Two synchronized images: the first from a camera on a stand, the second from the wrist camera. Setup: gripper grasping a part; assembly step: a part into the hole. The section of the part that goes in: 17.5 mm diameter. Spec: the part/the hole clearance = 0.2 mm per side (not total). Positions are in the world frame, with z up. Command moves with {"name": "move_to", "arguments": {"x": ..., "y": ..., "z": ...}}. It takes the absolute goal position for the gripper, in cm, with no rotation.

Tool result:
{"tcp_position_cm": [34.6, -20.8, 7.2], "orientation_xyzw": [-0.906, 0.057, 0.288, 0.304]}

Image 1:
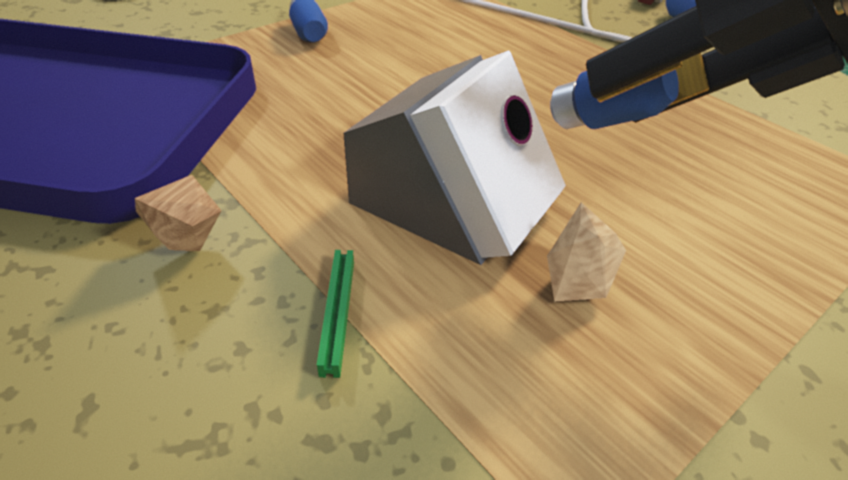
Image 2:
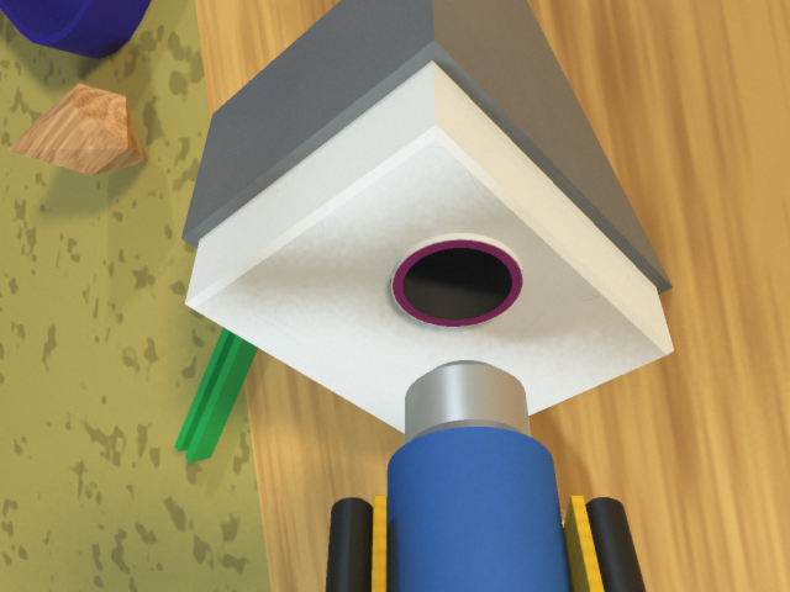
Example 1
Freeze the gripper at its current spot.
{"name": "move_to", "arguments": {"x": 34.6, "y": -20.8, "z": 7.2}}
